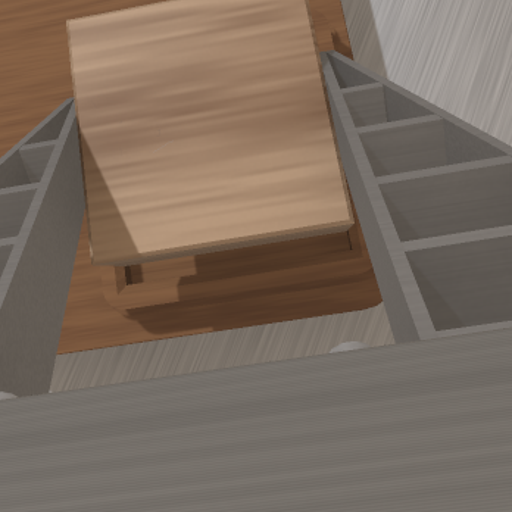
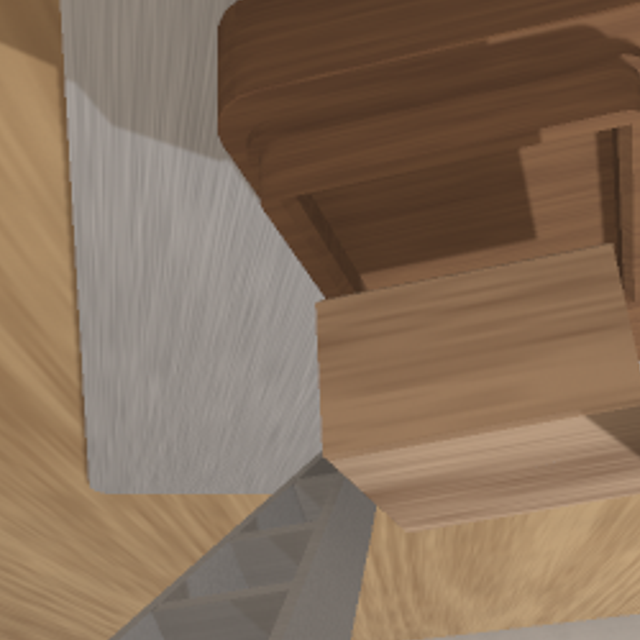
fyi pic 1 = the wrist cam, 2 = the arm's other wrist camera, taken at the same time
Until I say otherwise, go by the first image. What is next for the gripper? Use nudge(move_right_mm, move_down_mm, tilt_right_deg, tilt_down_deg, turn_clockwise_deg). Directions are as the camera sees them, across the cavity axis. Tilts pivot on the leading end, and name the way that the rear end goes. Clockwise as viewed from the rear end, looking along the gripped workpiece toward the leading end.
nudge(-1.4, 0.8, 0, 0, 0)
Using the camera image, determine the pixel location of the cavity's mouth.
(218, 154)
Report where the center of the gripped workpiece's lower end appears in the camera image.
(216, 139)
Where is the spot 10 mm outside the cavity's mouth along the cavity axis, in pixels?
(214, 147)
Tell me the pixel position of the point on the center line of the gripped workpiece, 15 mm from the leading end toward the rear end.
(208, 127)
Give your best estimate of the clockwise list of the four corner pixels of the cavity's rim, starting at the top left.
(99, 68), (307, 29), (352, 249), (124, 285)
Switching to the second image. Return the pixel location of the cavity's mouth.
(482, 258)
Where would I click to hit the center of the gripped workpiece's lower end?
(485, 336)
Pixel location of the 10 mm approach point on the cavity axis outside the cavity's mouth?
(488, 302)
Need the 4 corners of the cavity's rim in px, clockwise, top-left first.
(294, 204), (620, 135), (625, 299), (384, 345)
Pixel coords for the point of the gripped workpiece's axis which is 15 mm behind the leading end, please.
(496, 410)
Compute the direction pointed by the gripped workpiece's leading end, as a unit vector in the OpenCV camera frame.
[-0.12, -0.90, 0.41]
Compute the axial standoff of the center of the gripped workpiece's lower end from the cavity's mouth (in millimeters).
16.7
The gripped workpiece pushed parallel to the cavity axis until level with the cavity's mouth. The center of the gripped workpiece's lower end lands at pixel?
(475, 261)
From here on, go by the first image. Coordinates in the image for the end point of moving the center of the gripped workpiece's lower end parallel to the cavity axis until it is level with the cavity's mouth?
(224, 150)
